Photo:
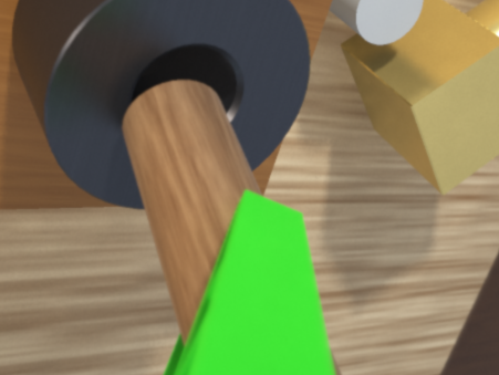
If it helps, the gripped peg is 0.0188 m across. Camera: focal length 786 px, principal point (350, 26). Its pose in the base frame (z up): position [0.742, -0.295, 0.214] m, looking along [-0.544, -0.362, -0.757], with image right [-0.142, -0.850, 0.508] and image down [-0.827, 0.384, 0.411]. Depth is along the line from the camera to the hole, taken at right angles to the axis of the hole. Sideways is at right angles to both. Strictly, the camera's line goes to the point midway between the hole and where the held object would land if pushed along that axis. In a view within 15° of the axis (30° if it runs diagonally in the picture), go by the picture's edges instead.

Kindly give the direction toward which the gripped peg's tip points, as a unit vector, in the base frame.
[0.13, -0.14, -0.98]
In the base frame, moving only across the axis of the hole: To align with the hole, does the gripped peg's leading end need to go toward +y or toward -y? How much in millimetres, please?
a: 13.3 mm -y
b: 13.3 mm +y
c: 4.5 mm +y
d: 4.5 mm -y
d
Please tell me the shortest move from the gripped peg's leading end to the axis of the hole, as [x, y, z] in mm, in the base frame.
[-0.6, -4.5, 0.0]
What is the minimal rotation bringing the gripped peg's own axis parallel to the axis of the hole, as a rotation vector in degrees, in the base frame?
[8, 8, 0]
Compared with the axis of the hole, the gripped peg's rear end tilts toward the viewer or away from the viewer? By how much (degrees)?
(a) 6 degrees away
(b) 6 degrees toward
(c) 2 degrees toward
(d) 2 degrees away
a
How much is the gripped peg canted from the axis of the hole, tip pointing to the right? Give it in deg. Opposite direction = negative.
9
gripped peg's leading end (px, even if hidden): (171, 114)
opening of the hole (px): (187, 98)
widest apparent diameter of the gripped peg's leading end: 87 px
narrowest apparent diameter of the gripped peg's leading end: 61 px
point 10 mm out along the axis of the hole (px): (206, 124)
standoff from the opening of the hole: 3.5 mm
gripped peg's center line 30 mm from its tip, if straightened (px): (234, 207)
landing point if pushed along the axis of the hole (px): (165, 105)
